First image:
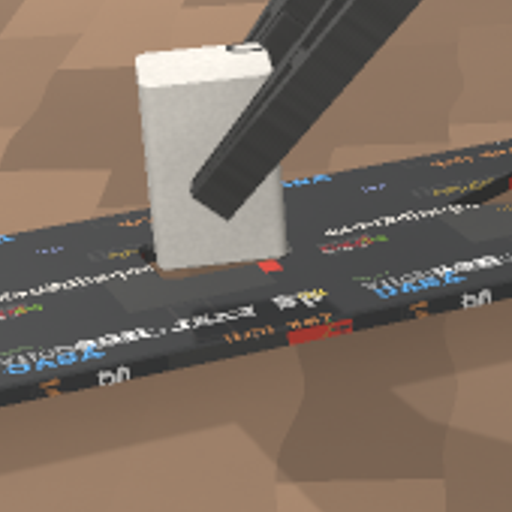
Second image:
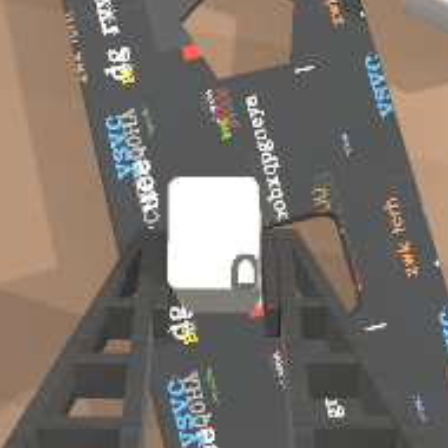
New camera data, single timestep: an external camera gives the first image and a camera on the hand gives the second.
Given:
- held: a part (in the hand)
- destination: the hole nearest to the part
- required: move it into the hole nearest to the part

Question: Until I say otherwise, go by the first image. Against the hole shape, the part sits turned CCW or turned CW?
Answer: CW
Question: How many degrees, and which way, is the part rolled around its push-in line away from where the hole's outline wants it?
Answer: 14° clockwise.
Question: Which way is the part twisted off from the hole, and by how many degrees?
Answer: Clockwise, 14°
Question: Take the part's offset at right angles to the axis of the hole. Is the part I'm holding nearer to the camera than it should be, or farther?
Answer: It's nearer than it should be.
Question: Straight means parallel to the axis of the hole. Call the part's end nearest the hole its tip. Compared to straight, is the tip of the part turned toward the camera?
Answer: No
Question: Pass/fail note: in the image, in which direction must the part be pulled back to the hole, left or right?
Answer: Left
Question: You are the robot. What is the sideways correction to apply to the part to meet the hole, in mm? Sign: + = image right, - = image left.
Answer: -0.8 mm
